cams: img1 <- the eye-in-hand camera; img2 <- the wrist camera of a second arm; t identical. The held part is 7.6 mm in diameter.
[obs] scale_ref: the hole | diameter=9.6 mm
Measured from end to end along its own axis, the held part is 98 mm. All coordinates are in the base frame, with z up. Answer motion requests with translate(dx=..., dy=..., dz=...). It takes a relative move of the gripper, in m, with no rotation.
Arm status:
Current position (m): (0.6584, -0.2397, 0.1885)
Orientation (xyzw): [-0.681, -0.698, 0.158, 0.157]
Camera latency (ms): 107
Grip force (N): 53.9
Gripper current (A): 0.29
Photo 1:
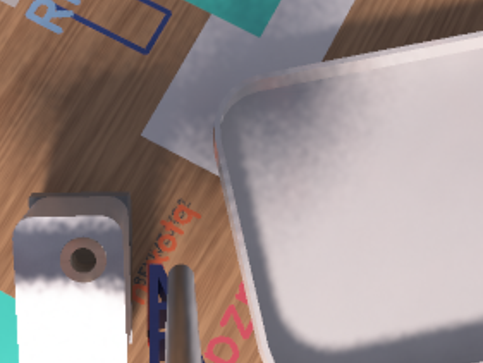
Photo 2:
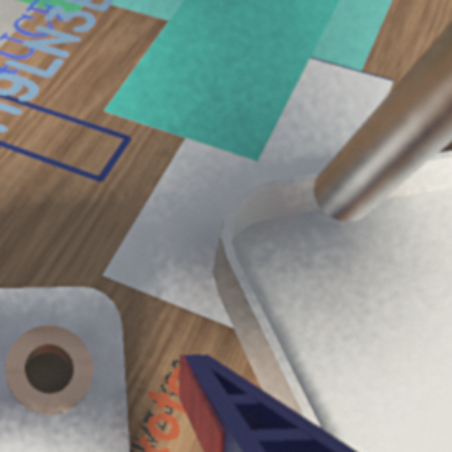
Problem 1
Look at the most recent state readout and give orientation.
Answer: [-0.681, -0.698, 0.158, 0.157]
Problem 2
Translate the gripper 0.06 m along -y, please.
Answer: translate(dx=0.0000, dy=-0.0600, dz=0.0000)
